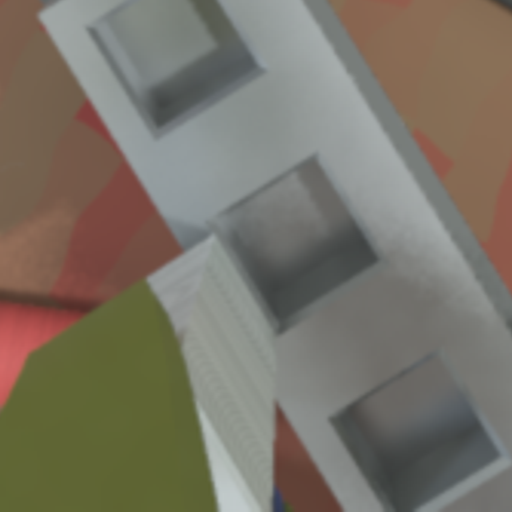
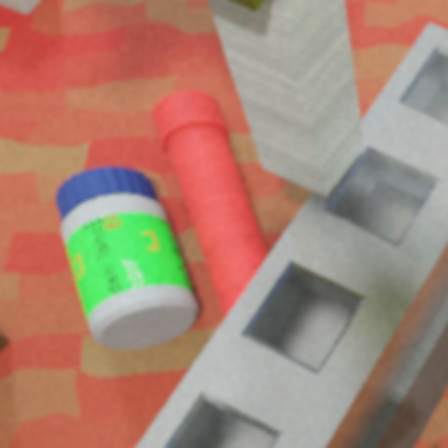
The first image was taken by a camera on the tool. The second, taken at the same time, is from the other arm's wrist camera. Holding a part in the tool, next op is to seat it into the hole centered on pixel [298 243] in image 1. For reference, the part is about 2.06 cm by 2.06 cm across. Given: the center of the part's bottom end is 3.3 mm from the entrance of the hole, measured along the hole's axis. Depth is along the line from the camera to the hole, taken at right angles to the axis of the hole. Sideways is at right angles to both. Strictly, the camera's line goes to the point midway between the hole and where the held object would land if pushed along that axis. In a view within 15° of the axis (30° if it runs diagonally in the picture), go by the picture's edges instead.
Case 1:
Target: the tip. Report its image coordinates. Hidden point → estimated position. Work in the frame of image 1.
[197, 314]
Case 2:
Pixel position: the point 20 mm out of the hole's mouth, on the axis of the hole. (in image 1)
[306, 282]
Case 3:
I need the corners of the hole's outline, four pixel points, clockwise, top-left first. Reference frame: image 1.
[215, 223], [317, 160], [381, 263], [279, 326]
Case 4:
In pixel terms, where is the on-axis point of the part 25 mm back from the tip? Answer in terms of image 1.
[187, 351]
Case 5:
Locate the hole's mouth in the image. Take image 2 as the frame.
[382, 195]
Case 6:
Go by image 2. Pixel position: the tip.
[314, 159]
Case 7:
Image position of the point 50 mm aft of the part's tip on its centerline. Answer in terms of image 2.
[284, 26]
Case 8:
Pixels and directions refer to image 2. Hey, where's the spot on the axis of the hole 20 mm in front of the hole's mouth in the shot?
[370, 158]
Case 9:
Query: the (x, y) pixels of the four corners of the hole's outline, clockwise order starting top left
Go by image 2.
[369, 150], [434, 180], [396, 241], [330, 209]
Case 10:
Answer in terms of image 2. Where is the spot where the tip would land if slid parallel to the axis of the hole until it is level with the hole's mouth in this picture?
[317, 165]
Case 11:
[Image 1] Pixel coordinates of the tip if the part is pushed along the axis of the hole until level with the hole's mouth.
[197, 307]
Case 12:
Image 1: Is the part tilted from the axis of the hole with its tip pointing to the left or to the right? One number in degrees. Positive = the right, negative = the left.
3
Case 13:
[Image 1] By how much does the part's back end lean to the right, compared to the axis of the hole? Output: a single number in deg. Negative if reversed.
-3
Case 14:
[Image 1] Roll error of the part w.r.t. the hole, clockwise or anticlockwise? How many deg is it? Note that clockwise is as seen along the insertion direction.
Anticlockwise, 1°
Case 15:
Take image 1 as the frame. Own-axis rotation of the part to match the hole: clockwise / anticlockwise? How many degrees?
Clockwise, 1°
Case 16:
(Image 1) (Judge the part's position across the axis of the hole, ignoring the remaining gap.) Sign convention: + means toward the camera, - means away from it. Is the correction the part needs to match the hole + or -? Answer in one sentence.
The correction is +.
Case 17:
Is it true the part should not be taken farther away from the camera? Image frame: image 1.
Yes
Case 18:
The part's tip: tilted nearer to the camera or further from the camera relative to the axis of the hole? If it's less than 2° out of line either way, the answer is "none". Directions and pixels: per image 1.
Further
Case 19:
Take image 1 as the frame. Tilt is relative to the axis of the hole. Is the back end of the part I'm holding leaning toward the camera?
Yes.
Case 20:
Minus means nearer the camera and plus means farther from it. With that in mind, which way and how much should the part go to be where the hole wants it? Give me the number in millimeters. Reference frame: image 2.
-16.8 mm
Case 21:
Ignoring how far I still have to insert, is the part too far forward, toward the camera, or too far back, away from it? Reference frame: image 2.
It's too far back.
